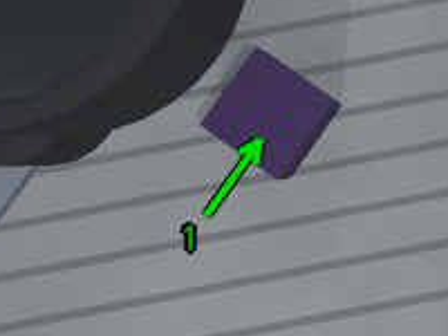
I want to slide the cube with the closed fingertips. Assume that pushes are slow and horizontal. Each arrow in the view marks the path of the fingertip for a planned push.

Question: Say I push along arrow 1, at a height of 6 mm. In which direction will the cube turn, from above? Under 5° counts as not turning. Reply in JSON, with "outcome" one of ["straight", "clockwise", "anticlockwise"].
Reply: {"outcome": "straight"}

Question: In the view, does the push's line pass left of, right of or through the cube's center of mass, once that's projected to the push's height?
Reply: Through it

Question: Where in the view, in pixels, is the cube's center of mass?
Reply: [274, 114]

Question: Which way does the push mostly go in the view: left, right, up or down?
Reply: up

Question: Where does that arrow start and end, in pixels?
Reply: From [207, 213] to [259, 141]
